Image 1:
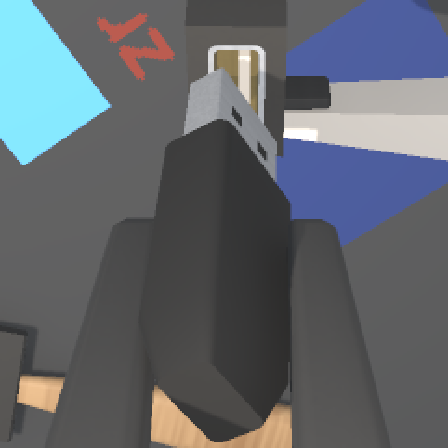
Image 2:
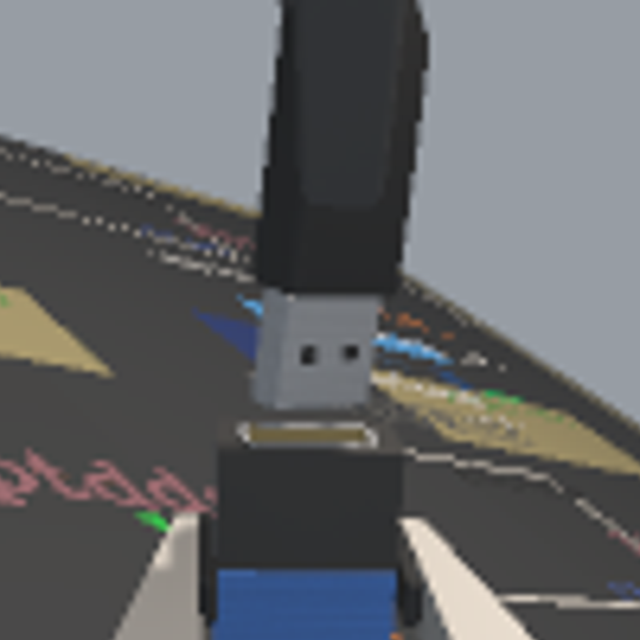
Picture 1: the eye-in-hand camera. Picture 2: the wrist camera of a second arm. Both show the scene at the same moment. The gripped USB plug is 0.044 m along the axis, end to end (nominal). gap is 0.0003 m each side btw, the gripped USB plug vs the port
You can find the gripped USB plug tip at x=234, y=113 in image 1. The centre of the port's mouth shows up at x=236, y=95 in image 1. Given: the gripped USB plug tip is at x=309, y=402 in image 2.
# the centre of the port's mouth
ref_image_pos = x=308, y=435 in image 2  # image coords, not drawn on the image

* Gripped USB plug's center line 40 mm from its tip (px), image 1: x=214, y=368
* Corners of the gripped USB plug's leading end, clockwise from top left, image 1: x=189, y=83, x=223, y=65, x=277, y=143, x=245, y=158
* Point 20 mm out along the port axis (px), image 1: x=234, y=214
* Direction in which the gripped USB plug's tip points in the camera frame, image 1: [0.03, -0.68, 0.73]
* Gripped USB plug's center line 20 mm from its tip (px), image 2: x=334, y=211
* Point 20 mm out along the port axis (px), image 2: x=316, y=245
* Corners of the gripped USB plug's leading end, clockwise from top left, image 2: x=249, y=399, x=341, y=395, x=367, y=406, x=275, y=411
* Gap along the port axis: 3.4 mm
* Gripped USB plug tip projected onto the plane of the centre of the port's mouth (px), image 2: x=308, y=434
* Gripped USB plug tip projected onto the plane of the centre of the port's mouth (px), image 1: x=234, y=95
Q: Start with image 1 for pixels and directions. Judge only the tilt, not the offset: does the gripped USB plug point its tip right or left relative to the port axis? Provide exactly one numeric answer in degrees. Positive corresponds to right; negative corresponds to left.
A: 2
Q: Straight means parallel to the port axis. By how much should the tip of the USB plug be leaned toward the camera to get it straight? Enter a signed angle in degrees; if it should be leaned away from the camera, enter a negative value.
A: 5°
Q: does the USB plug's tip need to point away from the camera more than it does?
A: no
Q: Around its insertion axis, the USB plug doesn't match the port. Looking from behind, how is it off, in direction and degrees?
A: Counter-clockwise by 32°
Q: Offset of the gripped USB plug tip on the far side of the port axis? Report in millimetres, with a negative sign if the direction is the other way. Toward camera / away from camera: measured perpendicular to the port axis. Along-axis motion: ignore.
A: 0.0
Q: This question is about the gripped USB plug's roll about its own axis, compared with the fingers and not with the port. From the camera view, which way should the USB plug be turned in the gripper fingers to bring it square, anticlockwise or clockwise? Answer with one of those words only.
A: clockwise
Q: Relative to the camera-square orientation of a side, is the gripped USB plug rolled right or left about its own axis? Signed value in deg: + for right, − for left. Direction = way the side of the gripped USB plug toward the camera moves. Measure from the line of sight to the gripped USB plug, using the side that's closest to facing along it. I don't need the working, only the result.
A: -36
